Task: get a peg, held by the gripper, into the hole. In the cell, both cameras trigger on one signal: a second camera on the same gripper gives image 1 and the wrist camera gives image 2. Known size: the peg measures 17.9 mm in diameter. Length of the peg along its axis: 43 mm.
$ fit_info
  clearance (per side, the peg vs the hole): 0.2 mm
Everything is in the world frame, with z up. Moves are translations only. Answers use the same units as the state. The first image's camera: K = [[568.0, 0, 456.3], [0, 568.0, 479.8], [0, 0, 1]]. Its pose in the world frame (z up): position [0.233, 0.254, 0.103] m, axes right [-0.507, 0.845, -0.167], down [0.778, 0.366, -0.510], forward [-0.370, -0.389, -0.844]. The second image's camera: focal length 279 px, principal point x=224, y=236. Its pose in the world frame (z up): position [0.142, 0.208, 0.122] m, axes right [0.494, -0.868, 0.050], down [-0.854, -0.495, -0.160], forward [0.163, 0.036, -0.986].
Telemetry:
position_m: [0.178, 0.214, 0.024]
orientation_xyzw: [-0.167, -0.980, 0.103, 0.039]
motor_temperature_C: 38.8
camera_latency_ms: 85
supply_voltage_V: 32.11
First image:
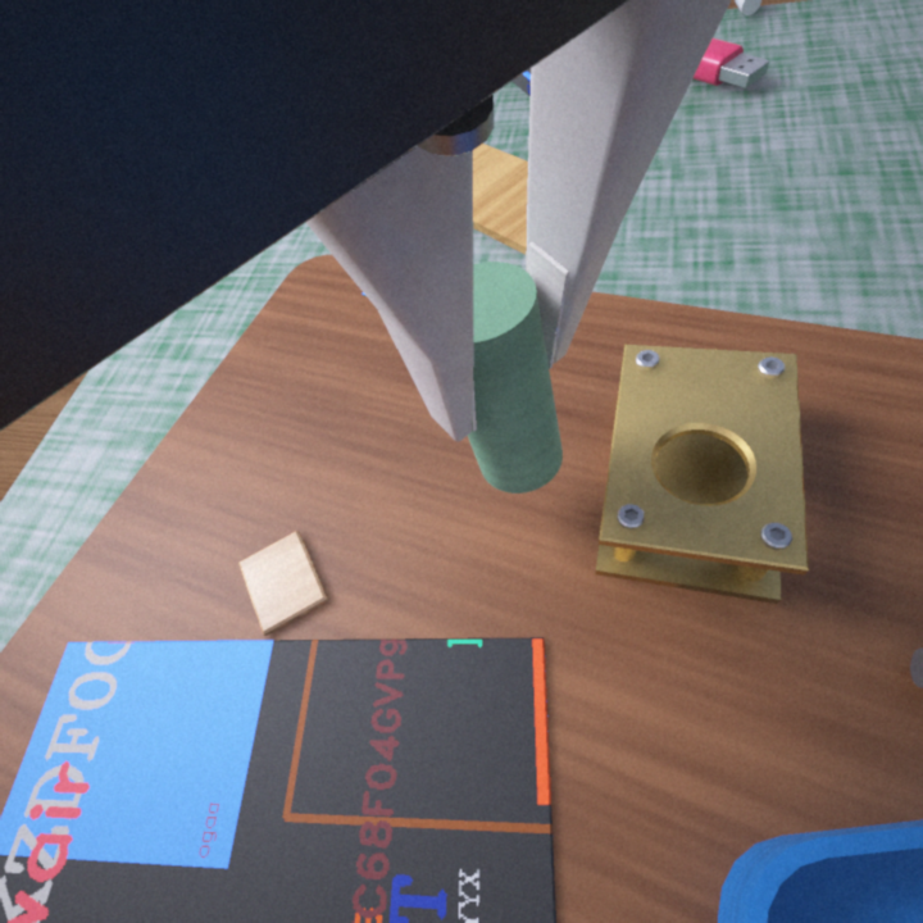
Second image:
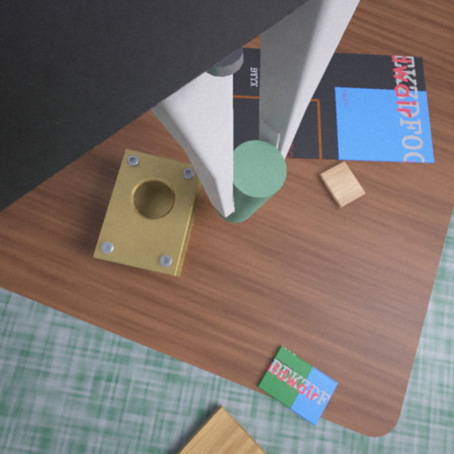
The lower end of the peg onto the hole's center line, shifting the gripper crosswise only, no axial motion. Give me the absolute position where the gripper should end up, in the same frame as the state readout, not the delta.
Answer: [0.162, 0.247, 0.024]
